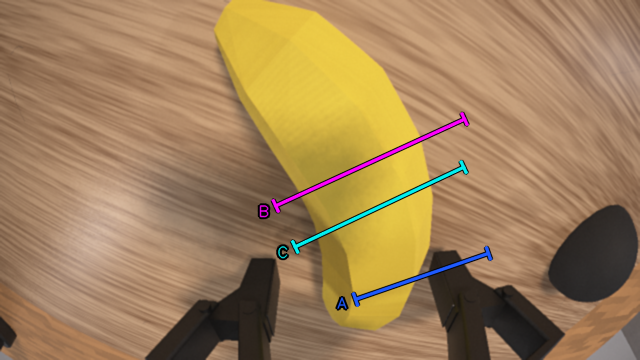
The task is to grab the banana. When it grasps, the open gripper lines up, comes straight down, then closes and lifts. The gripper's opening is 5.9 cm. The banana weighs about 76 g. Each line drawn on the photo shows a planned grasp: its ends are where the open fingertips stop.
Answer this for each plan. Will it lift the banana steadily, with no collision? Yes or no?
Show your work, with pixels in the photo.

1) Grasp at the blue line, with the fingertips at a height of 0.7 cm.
Open fingertips: (355, 299) and (488, 253)
Way in: a finger hits the banana at (352, 327).
Answer: No
